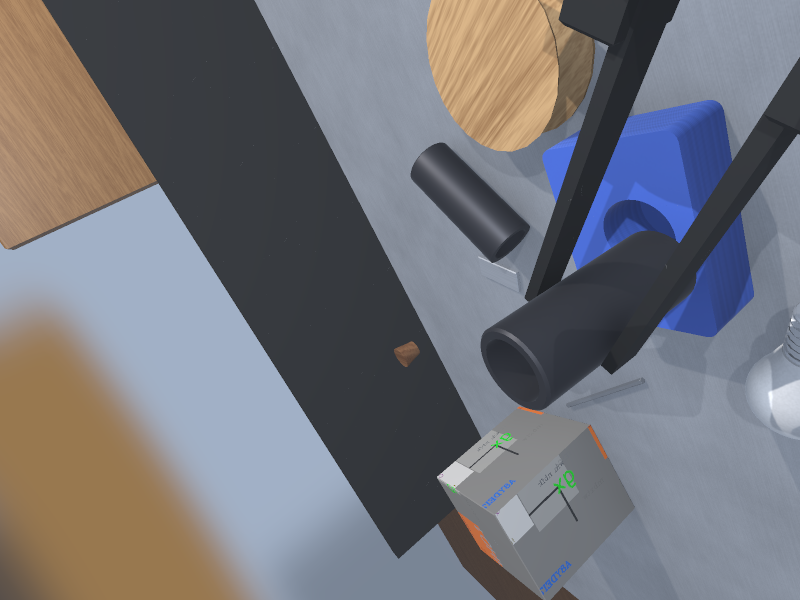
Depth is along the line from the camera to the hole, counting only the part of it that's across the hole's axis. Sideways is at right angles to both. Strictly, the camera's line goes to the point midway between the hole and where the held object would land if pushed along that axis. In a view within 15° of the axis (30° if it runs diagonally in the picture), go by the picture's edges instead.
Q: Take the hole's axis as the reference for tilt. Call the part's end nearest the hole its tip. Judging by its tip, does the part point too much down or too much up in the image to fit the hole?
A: down

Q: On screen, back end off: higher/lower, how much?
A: Higher, 3.1°

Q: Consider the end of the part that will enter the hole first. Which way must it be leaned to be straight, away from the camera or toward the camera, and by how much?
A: Toward the camera, 2.7°

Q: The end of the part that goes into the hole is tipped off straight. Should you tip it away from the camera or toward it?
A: toward

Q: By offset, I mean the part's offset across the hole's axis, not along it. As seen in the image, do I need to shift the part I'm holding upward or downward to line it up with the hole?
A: upward

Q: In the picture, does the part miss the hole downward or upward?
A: It misses downward in the picture.

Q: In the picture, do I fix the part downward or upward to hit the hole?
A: Fix it upward in the picture.

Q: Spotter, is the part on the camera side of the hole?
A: Yes

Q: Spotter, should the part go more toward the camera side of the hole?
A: No

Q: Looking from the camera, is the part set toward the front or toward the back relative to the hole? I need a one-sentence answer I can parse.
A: It is set toward the front.
